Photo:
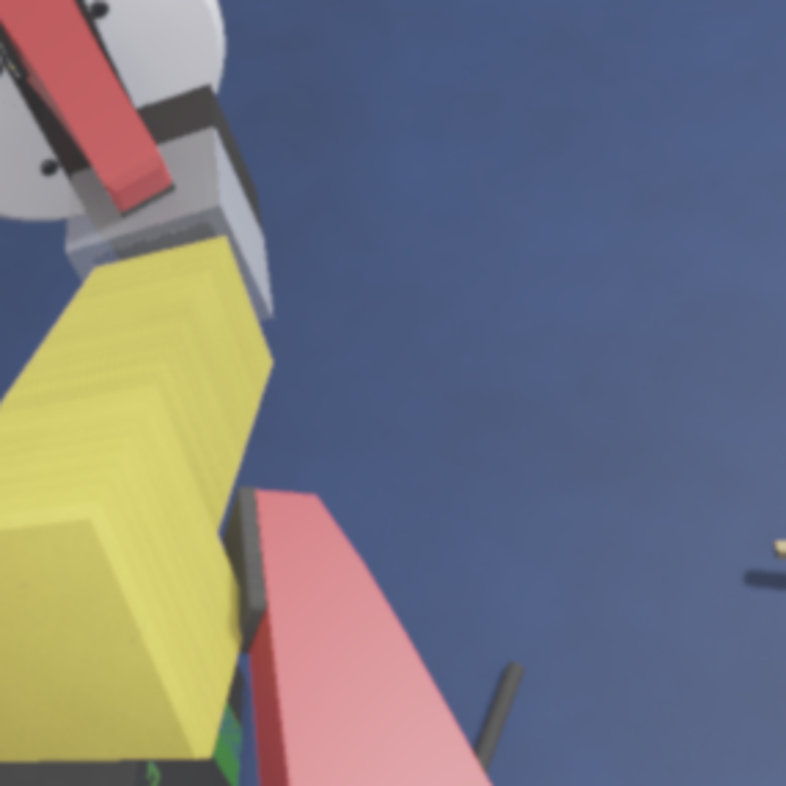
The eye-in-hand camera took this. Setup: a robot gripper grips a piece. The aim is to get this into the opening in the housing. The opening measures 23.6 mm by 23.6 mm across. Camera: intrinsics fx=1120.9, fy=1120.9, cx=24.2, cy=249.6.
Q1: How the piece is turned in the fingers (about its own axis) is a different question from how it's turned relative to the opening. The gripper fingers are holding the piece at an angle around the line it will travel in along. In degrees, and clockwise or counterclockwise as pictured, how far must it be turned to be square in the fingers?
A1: 28 degrees, clockwise

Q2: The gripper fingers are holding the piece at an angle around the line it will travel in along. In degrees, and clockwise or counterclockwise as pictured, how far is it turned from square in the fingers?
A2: 28 degrees, counterclockwise

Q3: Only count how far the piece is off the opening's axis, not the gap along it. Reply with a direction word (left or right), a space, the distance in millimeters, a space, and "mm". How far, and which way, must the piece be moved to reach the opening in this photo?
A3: left 1.9 mm

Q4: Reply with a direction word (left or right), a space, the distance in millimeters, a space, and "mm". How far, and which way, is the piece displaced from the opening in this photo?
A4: right 1.9 mm

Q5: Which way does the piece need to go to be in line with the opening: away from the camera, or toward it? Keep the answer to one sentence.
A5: It needs to go away from the camera.

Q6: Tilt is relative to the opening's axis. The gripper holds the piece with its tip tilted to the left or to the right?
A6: The tip is tilted to the right.

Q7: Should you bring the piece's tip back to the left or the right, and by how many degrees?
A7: The left, 14°

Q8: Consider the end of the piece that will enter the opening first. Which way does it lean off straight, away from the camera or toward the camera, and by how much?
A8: Away from the camera, 17°

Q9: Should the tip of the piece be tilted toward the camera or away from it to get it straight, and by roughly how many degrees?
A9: Toward the camera, 17°
